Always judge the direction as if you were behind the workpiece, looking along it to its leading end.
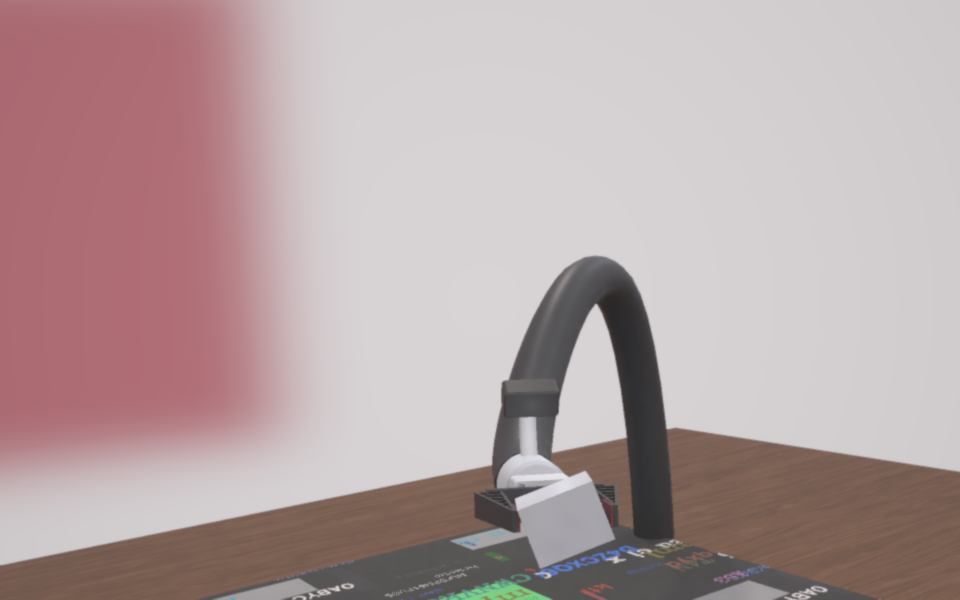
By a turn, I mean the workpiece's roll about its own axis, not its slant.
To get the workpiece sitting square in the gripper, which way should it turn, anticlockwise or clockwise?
Anticlockwise
